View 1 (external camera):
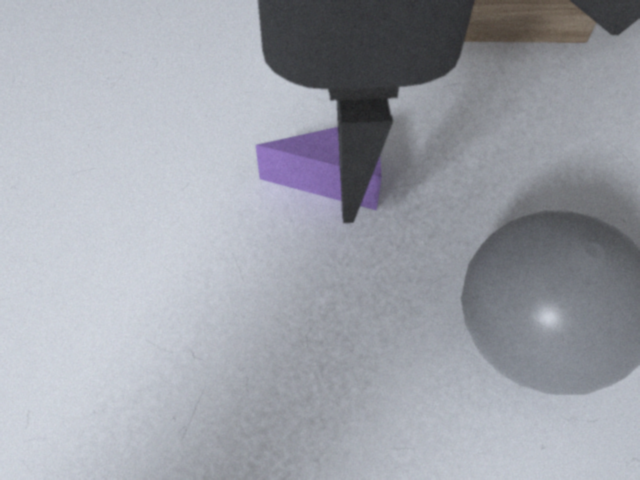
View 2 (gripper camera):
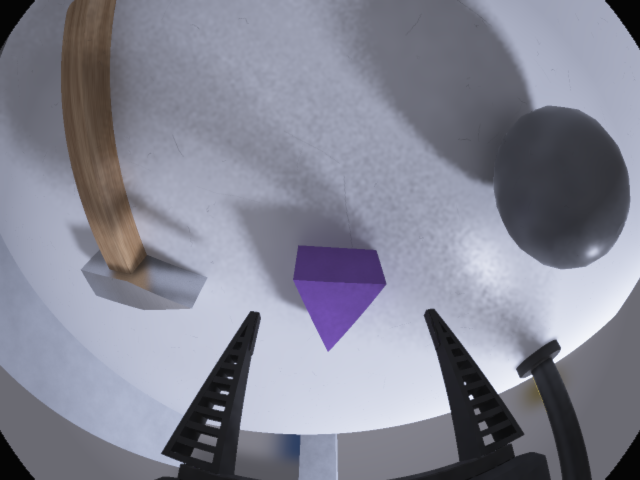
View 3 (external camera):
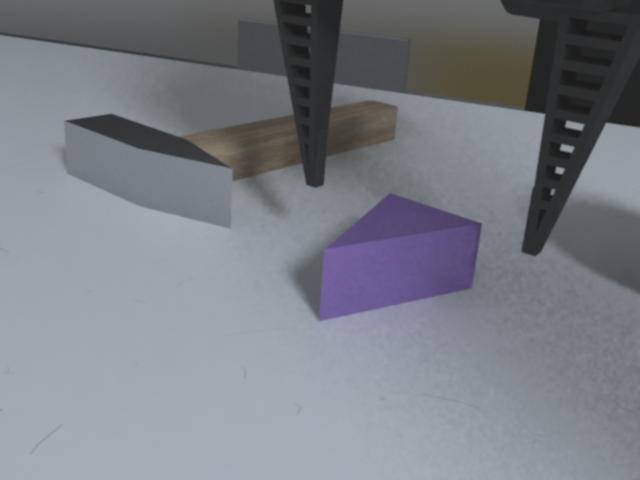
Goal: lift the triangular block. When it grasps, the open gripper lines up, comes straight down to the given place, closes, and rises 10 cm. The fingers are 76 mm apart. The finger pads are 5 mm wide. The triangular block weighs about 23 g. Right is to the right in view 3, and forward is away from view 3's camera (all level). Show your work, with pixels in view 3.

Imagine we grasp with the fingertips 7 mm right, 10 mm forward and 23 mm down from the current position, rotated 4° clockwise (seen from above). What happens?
Open fingertips: (339, 237) and (521, 309)
Their height above the table: 3 mm
Way in: clear.
The fingers overlap it by 21 mm from their tips.
Width at the pads: 34 mm
Once gripped, the pads press on it about 20° from head-on.
Weight: about 23 g
Center of mass: (397, 253), 12 mm horizontally from the middle of where it's gripped
The pads can hold that.
Answer: It's held firmly, and lifts cleanly.
